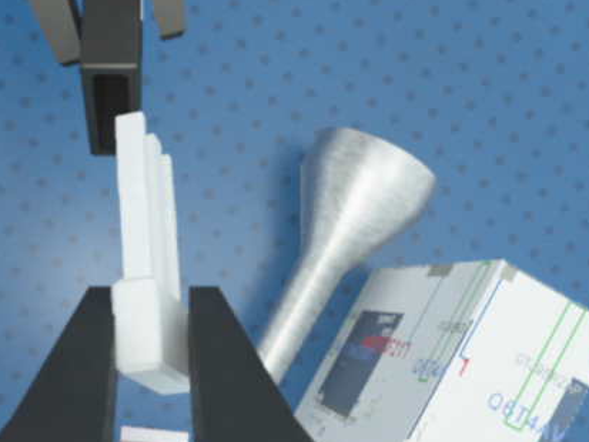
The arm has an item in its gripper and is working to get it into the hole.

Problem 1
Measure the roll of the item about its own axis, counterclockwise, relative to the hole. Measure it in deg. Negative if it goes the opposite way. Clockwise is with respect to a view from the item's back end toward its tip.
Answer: 17
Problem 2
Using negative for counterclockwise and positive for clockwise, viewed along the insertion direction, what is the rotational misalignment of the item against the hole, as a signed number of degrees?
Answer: -17°
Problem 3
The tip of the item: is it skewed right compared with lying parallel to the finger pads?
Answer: No
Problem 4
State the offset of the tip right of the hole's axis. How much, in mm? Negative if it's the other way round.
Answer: 6
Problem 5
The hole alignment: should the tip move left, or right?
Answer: Left
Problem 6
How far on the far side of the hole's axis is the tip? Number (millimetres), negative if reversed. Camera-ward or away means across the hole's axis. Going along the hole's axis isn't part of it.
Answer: 0
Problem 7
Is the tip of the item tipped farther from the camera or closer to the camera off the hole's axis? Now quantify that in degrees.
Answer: Closer, 7°
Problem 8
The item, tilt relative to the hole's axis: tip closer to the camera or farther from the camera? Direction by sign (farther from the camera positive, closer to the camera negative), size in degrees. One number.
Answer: -7
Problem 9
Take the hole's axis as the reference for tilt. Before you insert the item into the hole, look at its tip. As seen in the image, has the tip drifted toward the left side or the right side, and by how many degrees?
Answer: The left side, 4 degrees
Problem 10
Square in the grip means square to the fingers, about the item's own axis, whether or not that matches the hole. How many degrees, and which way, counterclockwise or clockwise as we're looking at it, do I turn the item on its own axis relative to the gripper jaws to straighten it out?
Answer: 17 degrees clockwise
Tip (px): (144, 139)
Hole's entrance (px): (112, 115)
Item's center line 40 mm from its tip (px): (158, 358)
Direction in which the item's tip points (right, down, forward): [-0.06, -0.96, 0.27]
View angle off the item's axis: 62°
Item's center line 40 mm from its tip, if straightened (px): (143, 349)
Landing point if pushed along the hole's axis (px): (145, 117)
